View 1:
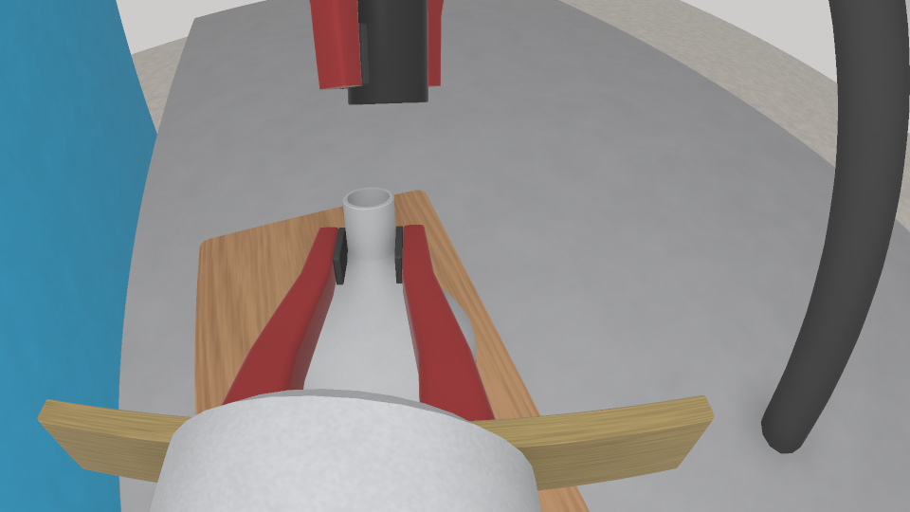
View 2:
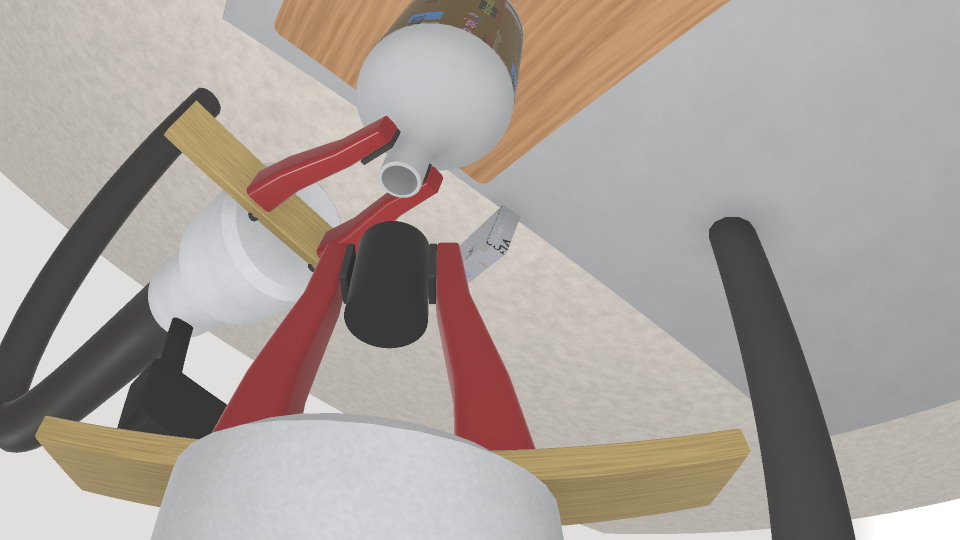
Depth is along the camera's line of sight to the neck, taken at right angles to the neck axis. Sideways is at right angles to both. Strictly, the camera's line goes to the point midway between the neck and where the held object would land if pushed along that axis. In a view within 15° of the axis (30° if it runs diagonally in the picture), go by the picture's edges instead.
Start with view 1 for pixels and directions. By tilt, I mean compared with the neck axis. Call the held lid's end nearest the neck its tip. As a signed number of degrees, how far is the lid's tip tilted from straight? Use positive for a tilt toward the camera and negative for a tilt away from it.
+13.1°
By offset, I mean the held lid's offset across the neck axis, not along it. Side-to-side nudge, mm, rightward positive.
-6.5 mm
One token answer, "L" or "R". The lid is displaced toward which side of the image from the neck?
R
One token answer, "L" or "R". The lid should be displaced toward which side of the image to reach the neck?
L
